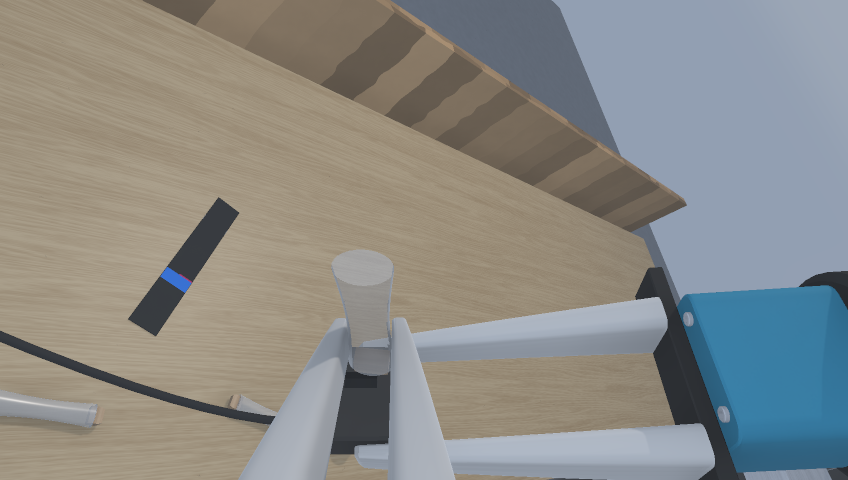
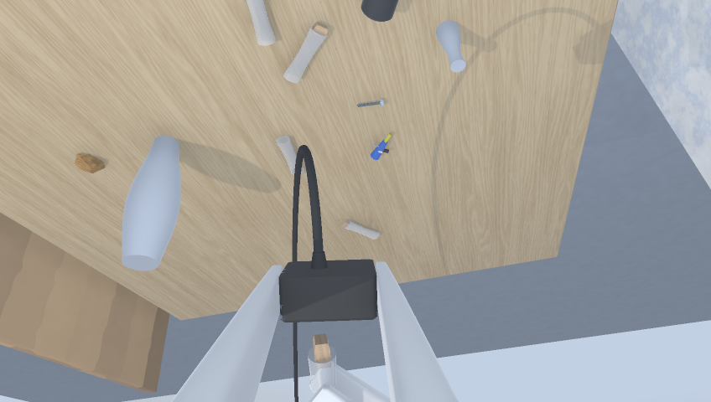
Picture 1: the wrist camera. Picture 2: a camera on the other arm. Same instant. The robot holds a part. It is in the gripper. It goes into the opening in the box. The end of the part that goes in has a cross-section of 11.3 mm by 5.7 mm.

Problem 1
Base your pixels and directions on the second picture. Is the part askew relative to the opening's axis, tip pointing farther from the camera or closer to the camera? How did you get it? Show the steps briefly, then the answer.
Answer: Tip at (320, 339)
10 mm back along its center line: (322, 364)
If it were straight, that would be at (321, 365)
The difference has a component of 0.6 px farther from the camera
At about 1.13 px/mm, that's 0.6 / 1.13 = 0.5 mm
Its tail end leans asin(0.5 / 10) = 3° that way, so its tip points closer to the camera
Final answer: closer
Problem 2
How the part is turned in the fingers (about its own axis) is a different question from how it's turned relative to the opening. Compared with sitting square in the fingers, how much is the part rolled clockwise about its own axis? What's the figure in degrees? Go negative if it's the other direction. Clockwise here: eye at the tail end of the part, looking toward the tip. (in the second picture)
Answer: +7
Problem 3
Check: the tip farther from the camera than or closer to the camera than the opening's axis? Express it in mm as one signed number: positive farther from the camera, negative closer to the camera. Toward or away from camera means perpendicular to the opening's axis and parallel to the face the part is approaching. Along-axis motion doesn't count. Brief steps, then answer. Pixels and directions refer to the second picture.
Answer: The second picture: tip at (320, 339), opening at (320, 308)
The first picture: tip at (372, 367), opening at (361, 379)
Let g be the gap along the axis, d the offset away from the second picture's camera, and s the offset to the right in the second picture
s ≈ -0.4 mm
In the second picture it looks 11.0 mm out along the axis: 0.96 g - 0.3 d = 11.0
In the first picture it looks 4.0 mm across the axis (right is positive): -0.99 d - 0.12 s = 4.0
Solving: g = 10.2 mm, d = -4.0 mm
Final answer: -4.0
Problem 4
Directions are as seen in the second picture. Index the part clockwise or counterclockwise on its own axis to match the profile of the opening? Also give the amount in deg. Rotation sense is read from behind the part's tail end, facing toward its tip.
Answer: 7° counterclockwise
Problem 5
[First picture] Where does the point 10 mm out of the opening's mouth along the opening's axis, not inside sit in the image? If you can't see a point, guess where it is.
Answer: (360, 367)
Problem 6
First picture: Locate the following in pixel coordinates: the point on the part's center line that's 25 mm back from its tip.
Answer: (369, 334)
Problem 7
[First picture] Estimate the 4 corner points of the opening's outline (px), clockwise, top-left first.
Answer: (345, 371), (377, 371), (377, 387), (344, 387)
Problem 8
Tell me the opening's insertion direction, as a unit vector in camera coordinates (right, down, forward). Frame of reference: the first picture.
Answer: [-0.08, 0.61, 0.79]
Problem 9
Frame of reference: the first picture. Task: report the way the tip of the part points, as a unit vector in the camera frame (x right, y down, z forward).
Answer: [-0.03, 0.59, 0.81]
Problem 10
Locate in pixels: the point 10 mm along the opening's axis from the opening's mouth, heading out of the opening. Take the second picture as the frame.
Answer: (321, 334)
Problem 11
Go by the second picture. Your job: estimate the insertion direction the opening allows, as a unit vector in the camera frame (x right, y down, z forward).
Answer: [-0.03, -1.00, -0.07]
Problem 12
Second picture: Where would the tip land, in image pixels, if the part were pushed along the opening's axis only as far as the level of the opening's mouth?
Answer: (319, 312)
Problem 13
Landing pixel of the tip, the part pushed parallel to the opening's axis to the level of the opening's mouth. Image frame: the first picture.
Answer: (372, 379)
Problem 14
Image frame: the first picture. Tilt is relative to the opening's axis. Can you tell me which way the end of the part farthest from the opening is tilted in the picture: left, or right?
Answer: Left
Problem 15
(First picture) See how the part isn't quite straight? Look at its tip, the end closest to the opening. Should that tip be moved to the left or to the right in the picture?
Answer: Left
